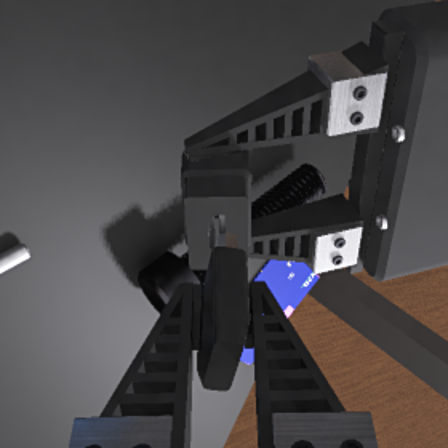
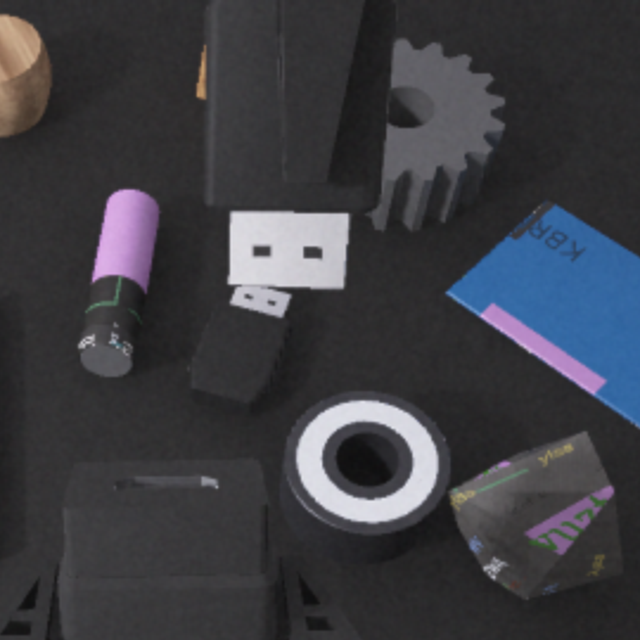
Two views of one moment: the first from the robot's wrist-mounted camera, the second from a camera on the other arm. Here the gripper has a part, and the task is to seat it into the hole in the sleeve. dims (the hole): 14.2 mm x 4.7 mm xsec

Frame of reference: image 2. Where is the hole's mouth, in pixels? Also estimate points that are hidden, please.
(165, 482)
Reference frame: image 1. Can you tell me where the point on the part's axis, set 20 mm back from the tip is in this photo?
(222, 312)
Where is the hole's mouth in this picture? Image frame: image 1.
(217, 234)
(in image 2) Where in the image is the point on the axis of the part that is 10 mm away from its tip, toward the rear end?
(291, 199)
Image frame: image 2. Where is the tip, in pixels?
(287, 285)
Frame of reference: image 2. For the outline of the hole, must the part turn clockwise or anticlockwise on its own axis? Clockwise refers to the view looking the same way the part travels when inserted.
Anticlockwise
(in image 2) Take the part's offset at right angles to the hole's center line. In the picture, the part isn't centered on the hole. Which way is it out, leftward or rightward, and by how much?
Rightward, 15.9 mm
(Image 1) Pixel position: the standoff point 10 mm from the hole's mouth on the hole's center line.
(217, 257)
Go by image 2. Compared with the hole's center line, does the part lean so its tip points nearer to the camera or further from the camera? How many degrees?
0 degrees
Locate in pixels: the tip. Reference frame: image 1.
(221, 254)
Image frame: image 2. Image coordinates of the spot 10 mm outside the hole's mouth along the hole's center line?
(164, 412)
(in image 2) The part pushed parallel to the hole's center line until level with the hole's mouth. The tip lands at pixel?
(281, 484)
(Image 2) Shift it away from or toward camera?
Away
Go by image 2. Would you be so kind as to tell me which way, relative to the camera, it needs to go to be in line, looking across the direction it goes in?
Away from the camera
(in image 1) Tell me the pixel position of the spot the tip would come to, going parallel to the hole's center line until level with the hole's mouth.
(221, 190)
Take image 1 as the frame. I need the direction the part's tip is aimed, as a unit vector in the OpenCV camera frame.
[-0.01, -0.68, 0.74]
